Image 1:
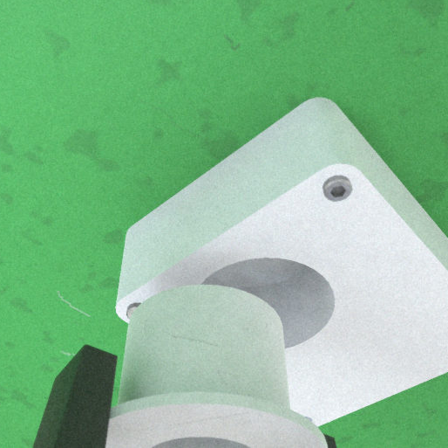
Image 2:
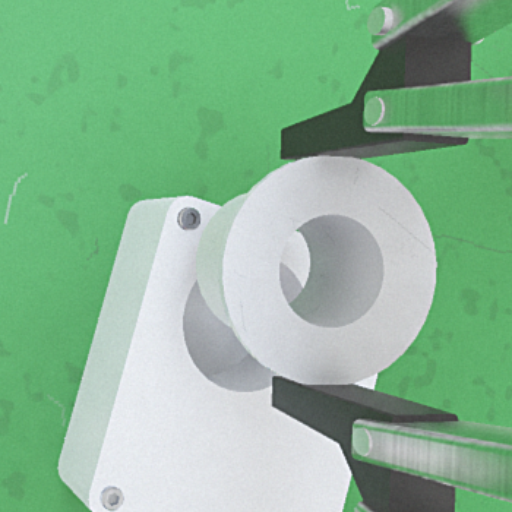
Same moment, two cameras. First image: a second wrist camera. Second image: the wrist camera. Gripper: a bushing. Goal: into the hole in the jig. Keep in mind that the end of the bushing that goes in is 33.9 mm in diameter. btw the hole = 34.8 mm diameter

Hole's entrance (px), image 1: (262, 308)
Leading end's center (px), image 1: (205, 333)
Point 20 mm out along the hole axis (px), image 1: (270, 381)
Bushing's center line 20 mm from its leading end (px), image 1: (203, 420)
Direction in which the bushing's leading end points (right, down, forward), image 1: [0.02, -0.70, 0.72]
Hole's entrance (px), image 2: (247, 322)
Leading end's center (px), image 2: (265, 263)
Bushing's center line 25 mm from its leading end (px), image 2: (323, 270)
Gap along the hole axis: 11.9 mm
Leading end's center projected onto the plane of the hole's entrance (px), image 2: (239, 261)
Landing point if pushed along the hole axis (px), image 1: (205, 292)
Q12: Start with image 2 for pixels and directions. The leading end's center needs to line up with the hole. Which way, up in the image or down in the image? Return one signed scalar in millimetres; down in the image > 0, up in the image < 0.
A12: 14.5
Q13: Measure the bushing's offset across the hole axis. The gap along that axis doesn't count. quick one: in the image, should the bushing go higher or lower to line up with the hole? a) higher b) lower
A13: b
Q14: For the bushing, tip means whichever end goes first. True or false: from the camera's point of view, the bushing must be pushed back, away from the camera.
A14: True
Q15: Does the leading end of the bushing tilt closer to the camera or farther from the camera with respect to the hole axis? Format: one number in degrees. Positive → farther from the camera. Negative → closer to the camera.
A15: 4
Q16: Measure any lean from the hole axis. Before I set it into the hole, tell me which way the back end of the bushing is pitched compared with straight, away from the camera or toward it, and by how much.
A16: Toward the camera by 4°
